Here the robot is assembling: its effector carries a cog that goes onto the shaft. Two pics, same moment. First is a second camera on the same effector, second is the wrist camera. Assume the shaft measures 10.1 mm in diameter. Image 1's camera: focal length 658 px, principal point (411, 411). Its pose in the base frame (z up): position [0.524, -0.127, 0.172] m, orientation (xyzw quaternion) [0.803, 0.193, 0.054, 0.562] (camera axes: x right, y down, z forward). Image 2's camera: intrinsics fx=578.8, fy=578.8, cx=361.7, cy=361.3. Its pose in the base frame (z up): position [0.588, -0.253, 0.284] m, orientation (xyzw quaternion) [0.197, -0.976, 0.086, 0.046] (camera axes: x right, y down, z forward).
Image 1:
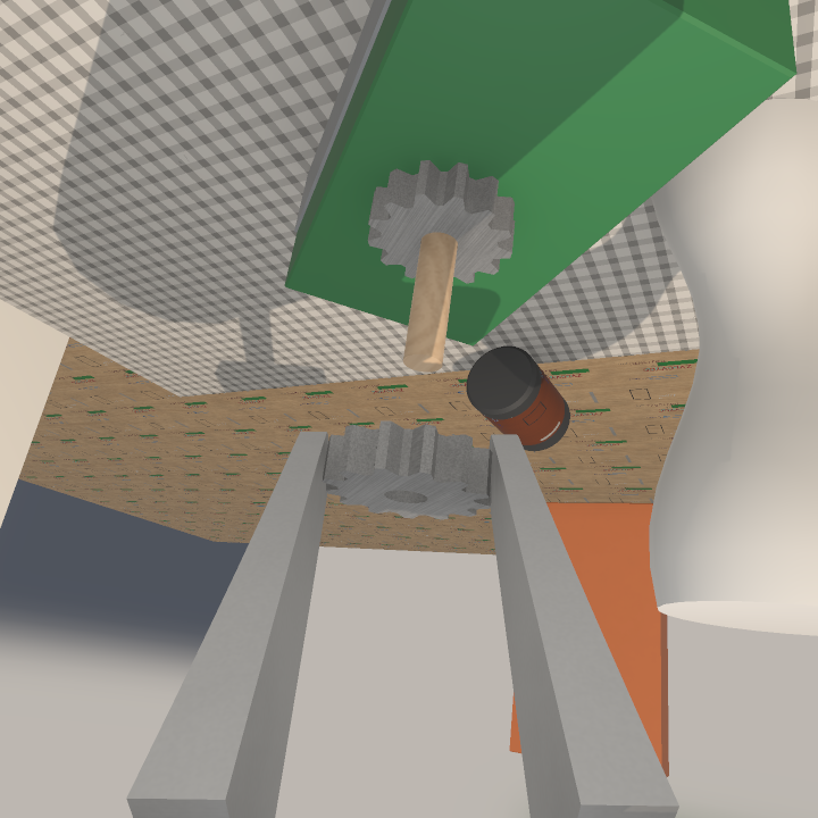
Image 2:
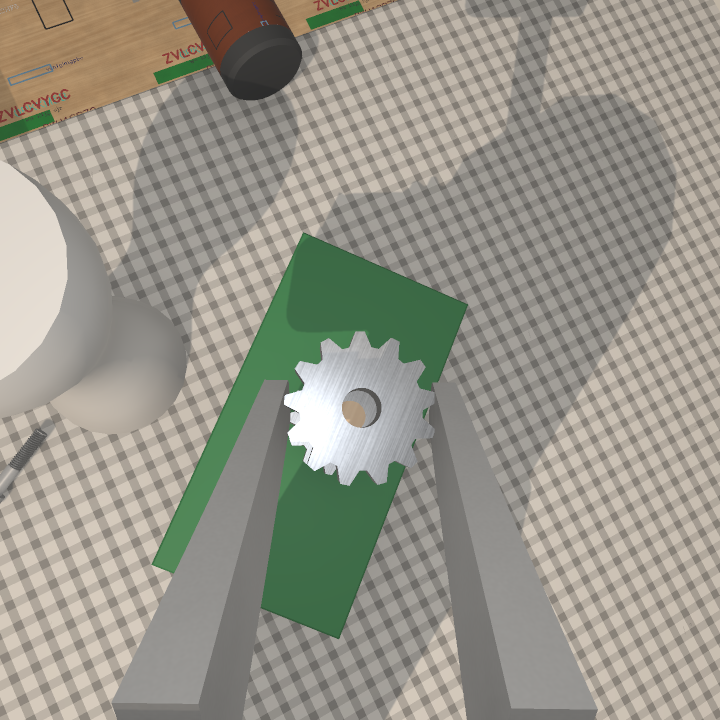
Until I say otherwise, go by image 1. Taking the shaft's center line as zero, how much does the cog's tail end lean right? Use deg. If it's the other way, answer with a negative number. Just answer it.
1
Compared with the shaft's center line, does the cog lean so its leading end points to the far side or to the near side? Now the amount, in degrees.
far side, 2 deg
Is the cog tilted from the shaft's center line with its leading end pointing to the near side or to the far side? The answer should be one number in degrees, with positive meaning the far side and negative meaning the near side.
2
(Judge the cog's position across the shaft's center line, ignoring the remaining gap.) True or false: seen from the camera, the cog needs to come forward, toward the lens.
True
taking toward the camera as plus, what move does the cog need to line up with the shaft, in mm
+0.7 mm
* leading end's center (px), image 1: (410, 453)
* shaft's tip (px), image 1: (422, 363)
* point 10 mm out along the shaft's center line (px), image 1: (417, 399)
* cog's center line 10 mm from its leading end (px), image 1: (406, 493)
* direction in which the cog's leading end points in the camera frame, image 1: [0.11, -0.91, 0.39]
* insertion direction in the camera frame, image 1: [0.13, -0.92, 0.36]
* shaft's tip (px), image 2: (349, 416)
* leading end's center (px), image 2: (358, 409)
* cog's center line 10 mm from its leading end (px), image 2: (361, 407)
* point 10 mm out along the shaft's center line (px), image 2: (353, 414)
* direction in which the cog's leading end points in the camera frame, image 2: [-0.10, 0.12, 0.99]
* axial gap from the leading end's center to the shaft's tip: 2.41 cm
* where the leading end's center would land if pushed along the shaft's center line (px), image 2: (349, 414)
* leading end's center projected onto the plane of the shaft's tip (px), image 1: (423, 364)
